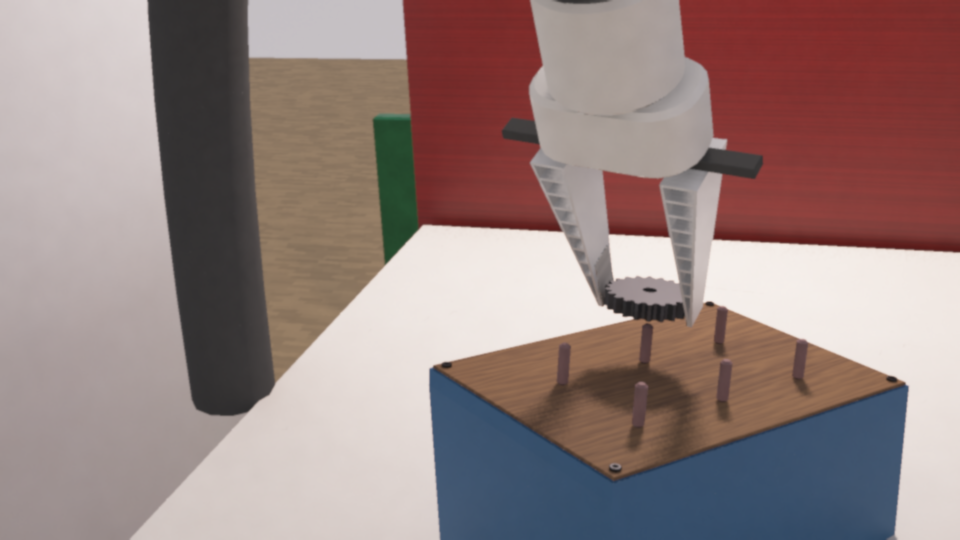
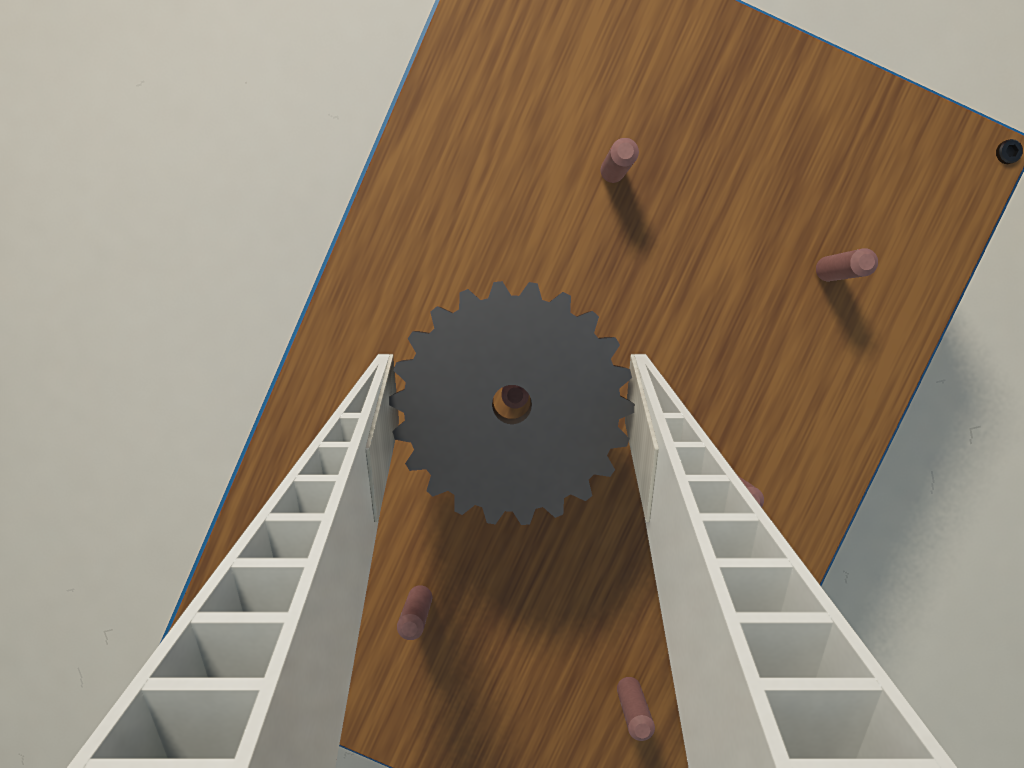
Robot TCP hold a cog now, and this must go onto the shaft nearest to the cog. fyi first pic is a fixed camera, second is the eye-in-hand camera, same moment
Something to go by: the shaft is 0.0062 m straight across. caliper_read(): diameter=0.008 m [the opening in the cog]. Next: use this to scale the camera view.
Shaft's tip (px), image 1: (647, 324)
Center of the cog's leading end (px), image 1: (648, 306)
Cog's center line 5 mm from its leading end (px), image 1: (649, 297)
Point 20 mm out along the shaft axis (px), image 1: (651, 290)
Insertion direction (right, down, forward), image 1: [-0.04, 0.95, 0.31]
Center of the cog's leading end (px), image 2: (511, 400)
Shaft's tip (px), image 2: (515, 395)
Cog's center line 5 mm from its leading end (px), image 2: (511, 402)
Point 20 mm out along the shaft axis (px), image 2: (515, 404)
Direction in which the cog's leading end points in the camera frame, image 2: [0.00, -0.07, 1.00]
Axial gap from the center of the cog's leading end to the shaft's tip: 10.5 mm
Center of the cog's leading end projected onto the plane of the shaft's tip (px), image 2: (511, 395)
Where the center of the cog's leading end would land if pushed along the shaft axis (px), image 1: (646, 324)
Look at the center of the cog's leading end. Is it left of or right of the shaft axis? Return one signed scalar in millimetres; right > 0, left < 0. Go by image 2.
-0.7
